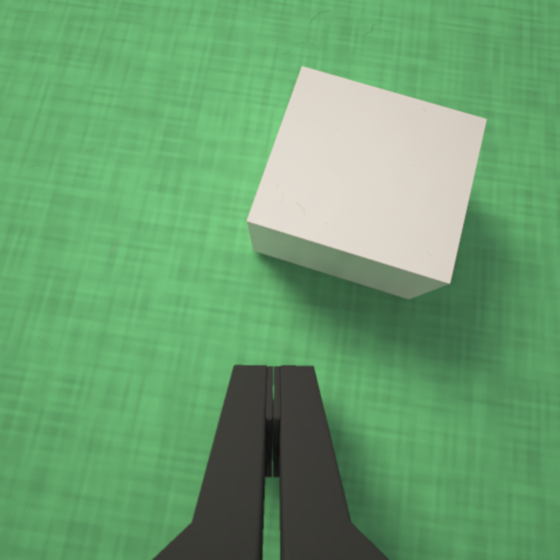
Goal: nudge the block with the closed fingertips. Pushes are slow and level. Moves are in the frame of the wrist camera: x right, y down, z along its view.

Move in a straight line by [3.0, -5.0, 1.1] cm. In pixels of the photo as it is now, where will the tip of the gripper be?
[366, 227]

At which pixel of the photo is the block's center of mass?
[359, 190]

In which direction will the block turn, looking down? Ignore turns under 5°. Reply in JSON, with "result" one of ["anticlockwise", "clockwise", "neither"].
{"result": "anticlockwise"}
